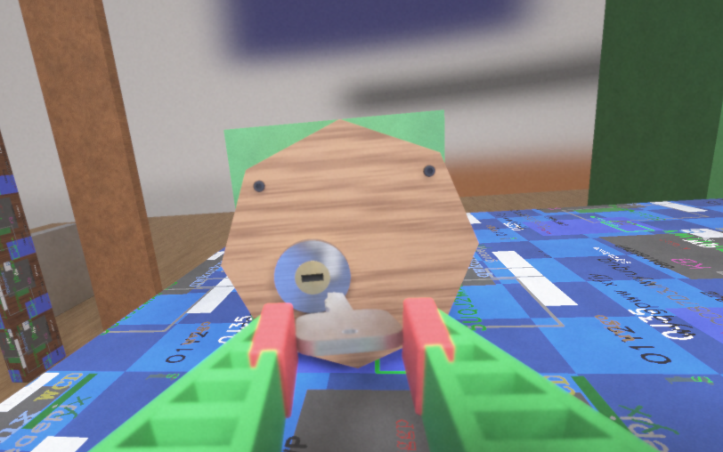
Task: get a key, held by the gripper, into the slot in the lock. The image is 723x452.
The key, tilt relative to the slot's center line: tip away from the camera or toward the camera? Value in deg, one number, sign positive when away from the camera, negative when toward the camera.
+11
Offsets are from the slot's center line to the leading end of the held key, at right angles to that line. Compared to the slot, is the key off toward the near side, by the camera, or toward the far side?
Toward the far side, 4 mm.
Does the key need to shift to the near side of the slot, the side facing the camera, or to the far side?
near
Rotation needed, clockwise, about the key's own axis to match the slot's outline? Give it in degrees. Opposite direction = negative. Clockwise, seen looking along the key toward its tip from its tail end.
-2
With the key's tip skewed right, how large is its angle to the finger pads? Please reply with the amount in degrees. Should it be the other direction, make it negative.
-6
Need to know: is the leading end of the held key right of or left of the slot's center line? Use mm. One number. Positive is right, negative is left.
+7
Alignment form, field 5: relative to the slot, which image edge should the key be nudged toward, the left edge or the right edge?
Left edge
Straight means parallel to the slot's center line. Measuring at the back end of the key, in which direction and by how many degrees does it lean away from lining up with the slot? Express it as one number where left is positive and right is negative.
-3°
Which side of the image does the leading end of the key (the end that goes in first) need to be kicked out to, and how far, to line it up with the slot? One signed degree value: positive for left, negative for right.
-3°
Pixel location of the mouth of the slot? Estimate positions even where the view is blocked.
[312, 277]
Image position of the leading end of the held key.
[331, 295]
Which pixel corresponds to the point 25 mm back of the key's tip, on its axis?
[337, 311]
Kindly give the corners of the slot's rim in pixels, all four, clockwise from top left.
[301, 275], [323, 273], [323, 280], [301, 282]
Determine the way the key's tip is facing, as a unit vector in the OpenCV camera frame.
[-0.07, -0.07, 1.00]
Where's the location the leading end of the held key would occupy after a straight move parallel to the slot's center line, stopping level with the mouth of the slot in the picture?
[330, 287]
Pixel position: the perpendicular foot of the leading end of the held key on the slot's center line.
[312, 285]
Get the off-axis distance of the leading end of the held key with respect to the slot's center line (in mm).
8
